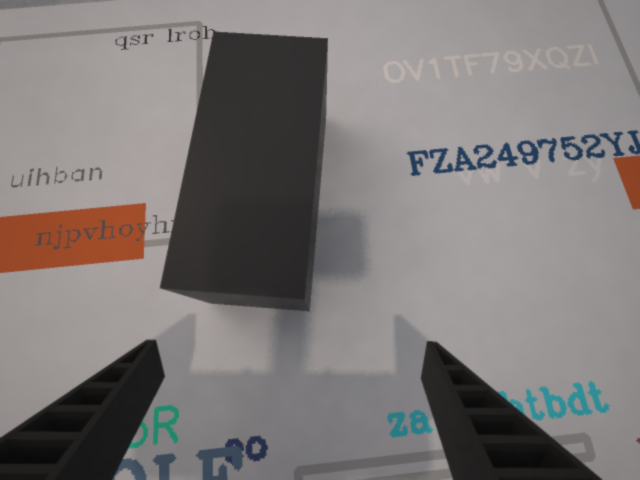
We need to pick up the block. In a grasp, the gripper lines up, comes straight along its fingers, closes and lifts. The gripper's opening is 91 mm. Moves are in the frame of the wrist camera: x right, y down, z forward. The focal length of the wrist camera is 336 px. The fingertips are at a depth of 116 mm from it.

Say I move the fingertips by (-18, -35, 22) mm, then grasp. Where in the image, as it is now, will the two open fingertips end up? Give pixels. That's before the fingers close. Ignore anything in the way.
(141, 254) and (362, 255)

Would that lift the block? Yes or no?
Yes

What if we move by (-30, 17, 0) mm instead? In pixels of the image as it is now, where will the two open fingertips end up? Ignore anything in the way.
(74, 408) and (337, 410)

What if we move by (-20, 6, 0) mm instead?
(102, 377) and (364, 378)
